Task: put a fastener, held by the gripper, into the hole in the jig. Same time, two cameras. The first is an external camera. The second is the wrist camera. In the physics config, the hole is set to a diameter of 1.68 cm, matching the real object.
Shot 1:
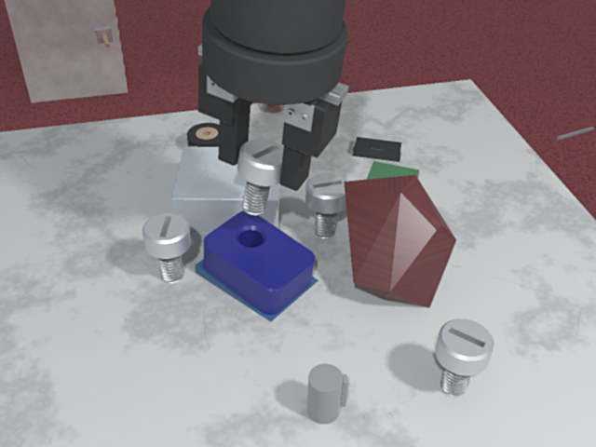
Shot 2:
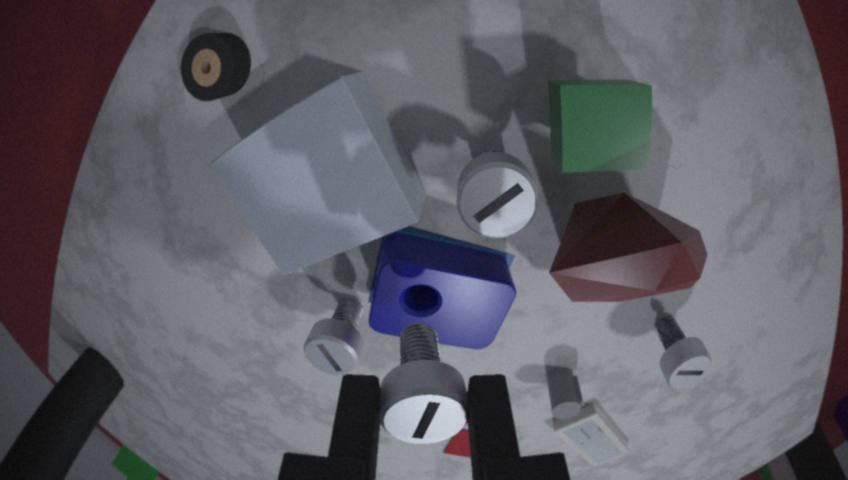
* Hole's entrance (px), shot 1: (251, 236)
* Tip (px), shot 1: (253, 207)
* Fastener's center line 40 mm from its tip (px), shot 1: (263, 158)
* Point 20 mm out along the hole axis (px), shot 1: (252, 215)
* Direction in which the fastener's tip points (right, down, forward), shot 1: [-0.20, 0.74, 0.64]
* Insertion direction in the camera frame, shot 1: [-0.10, 0.71, 0.70]
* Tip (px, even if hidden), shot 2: (418, 336)
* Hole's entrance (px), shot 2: (420, 301)
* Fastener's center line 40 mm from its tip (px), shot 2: (424, 409)
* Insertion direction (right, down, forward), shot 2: [0.00, -0.51, 0.86]
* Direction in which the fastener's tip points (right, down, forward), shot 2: [-0.06, -0.42, 0.90]
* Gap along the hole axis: 25.1 mm
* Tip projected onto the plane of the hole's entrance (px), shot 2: (418, 298)
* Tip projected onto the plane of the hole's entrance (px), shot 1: (251, 234)

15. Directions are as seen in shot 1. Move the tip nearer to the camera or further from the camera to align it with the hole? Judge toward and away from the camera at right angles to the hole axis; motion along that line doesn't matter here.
Nearer

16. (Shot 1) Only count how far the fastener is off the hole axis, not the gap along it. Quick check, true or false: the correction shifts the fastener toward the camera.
True

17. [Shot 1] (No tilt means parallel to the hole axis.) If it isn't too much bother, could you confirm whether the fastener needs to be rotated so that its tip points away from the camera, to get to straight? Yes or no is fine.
Yes

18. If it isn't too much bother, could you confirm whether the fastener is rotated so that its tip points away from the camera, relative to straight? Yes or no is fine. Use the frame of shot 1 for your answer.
No

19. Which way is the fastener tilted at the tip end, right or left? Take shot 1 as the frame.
Left

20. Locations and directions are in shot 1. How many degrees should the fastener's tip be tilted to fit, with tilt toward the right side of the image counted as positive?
6°
